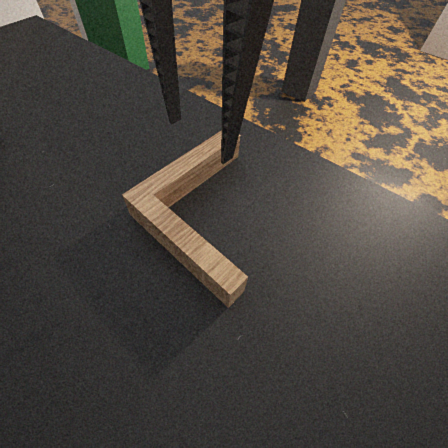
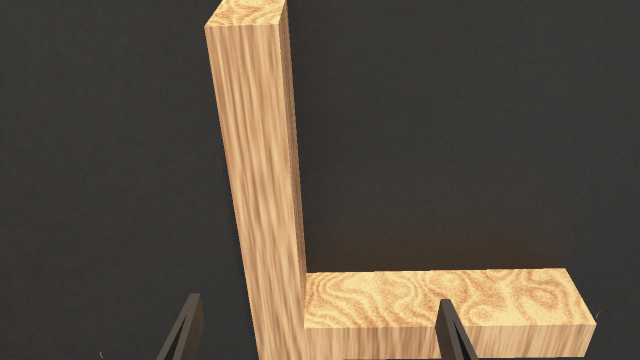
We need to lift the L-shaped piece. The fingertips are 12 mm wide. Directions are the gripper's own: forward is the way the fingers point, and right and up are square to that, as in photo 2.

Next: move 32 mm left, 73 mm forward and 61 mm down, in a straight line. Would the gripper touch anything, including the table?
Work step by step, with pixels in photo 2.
Path of the gripper's tip: [319, 310] to [253, 281]
Height above the table: 73 mm to 1 mm
After 79 mm, a finger hits the L-shaped piece at [353, 327].
Answer: Yes.
